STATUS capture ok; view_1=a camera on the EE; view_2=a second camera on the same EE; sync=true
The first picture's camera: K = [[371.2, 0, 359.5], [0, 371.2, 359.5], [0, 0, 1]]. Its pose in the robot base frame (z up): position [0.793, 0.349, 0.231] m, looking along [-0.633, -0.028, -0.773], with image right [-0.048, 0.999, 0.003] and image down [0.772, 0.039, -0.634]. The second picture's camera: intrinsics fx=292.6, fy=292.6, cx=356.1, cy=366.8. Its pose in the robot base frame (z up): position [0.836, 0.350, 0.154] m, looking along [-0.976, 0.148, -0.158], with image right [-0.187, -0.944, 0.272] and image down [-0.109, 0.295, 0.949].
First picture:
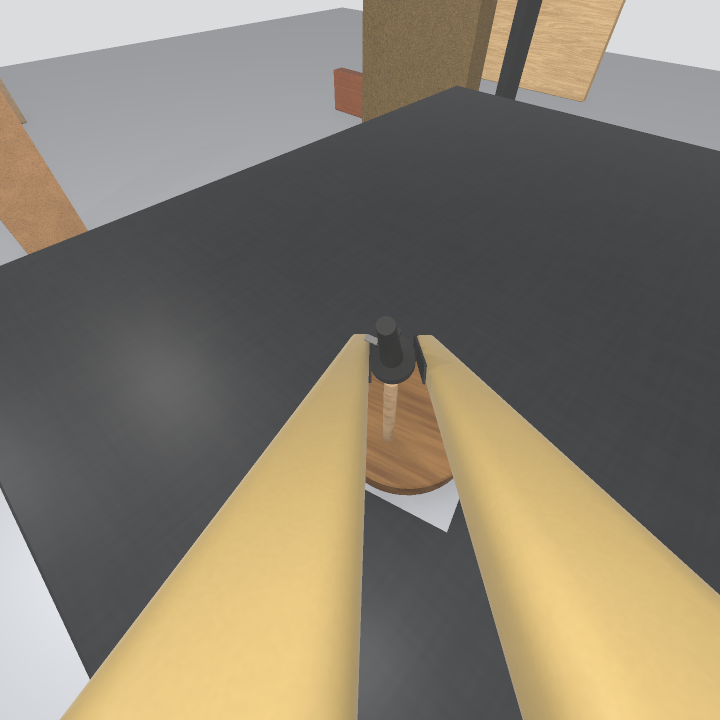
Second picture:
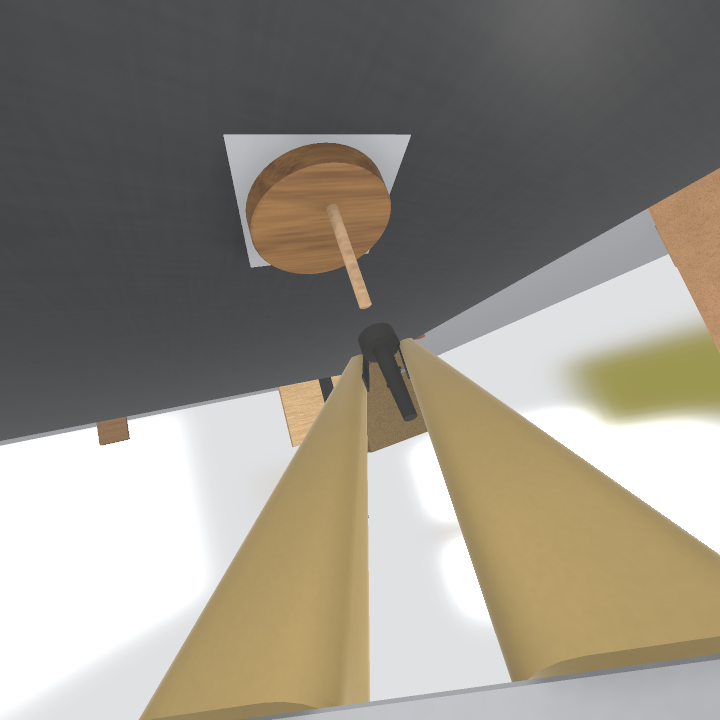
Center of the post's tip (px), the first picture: [391, 380]
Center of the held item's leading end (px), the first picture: [392, 362]
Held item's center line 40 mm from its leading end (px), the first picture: [386, 329]
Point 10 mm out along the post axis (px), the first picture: [392, 367]
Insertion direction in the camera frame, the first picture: [0.04, 0.57, 0.82]
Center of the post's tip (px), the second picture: [365, 305]
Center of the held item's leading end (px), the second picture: [375, 336]
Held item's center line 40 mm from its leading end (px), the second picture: [407, 410]
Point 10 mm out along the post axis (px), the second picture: [371, 324]
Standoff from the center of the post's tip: 17.1 mm
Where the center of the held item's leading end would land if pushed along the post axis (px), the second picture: [364, 303]
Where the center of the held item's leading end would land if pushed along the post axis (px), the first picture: [391, 385]

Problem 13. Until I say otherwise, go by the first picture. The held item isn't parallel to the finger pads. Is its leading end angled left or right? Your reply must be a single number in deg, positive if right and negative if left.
6

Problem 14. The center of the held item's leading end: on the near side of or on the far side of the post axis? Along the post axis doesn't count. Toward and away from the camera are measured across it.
Near side

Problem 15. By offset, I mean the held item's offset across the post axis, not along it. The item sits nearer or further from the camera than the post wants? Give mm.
Nearer, 2.3 mm.

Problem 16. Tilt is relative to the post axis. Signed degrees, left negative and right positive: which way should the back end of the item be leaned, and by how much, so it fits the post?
+3°

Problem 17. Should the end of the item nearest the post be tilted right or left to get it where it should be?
left

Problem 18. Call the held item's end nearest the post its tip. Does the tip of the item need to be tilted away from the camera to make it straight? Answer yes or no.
no
